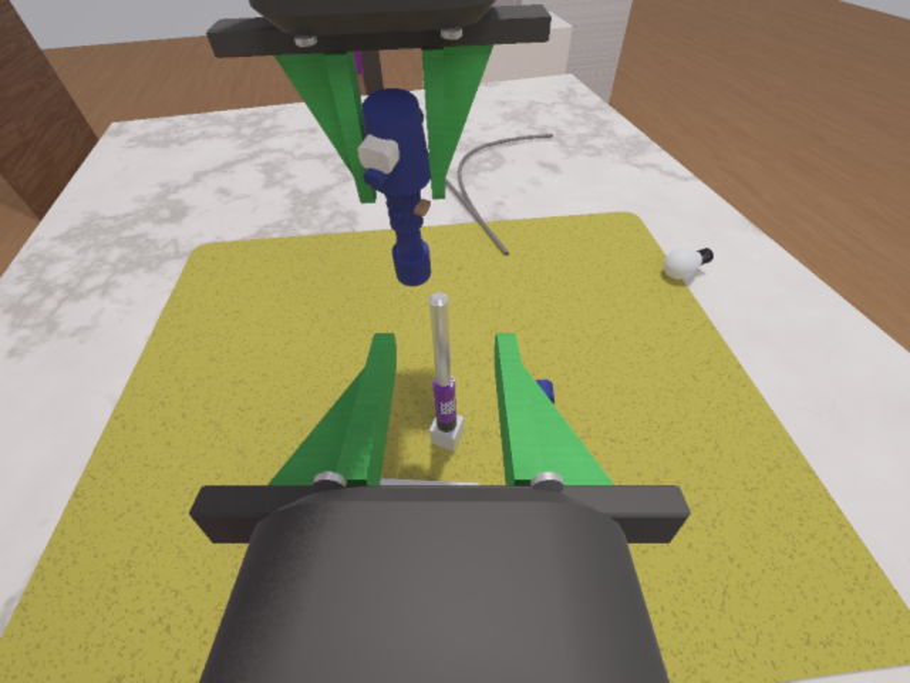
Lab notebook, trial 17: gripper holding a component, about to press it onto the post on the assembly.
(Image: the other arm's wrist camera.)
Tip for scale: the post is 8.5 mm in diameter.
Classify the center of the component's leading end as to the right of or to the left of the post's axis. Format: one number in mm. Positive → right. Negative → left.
-9.5

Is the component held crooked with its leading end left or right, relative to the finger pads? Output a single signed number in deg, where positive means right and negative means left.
-1

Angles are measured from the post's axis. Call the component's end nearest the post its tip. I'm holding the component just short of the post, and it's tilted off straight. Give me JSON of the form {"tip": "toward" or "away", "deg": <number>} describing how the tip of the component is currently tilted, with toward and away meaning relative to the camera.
{"tip": "away", "deg": 12}

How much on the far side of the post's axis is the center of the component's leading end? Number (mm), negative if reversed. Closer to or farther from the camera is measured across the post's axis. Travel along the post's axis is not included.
5.2

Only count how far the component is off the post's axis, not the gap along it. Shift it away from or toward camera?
Toward
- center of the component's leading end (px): (413, 272)
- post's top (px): (438, 296)
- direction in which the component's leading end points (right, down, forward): [0.00, 0.48, 0.87]
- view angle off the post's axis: 47°
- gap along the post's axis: 10.0 mm
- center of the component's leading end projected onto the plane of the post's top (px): (415, 290)
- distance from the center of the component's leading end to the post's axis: 10.8 mm
